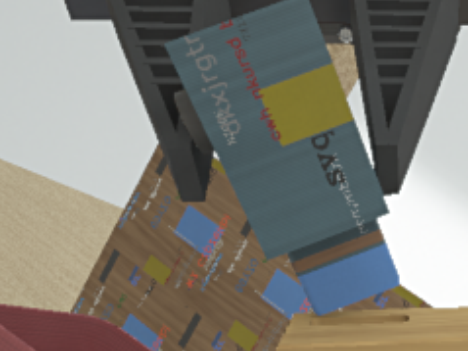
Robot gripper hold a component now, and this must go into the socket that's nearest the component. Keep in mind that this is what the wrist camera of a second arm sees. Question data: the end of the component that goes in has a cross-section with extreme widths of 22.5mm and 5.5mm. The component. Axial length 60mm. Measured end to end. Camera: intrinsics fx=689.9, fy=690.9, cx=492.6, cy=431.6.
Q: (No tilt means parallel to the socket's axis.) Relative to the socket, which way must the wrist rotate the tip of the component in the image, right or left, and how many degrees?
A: Left, 18 degrees
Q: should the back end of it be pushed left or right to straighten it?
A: right
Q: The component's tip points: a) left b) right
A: b
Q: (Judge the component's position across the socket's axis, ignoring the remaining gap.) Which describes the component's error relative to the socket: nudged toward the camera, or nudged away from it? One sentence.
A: It's nudged away from the camera.
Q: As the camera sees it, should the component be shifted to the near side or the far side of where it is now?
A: the near side
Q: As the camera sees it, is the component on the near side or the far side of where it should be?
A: the far side
